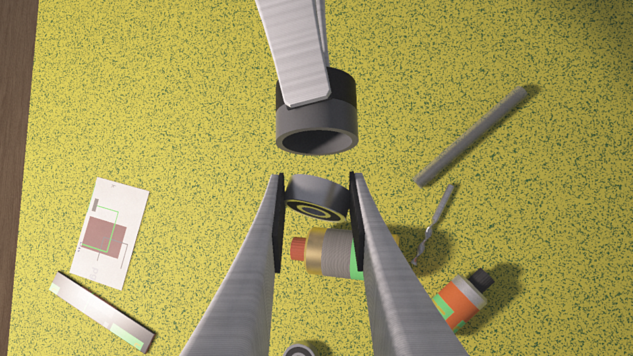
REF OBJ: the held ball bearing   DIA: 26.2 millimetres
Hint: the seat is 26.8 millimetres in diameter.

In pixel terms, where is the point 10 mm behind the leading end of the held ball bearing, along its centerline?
[313, 210]
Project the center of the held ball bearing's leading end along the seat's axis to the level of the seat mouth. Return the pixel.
[320, 152]
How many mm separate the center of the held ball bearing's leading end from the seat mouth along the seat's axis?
14.6 mm
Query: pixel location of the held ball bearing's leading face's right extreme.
[352, 196]
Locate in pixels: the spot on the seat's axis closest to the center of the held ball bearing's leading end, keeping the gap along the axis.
[317, 179]
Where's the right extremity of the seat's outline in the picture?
[352, 142]
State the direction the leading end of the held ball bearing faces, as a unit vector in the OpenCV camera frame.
[0.28, -0.92, 0.29]
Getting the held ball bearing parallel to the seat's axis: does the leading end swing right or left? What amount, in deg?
left, 17 degrees
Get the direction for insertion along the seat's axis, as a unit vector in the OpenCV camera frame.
[-0.02, -0.97, 0.26]
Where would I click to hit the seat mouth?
[317, 142]
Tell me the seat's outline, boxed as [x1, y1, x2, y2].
[282, 130, 352, 153]
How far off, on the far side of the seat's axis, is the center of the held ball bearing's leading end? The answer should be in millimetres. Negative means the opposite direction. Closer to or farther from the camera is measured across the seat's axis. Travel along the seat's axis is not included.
12.2
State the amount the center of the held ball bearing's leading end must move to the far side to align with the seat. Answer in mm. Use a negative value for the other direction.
-12.2
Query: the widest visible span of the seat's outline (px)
70 px
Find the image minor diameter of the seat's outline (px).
24 px
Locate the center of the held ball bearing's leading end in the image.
[320, 187]
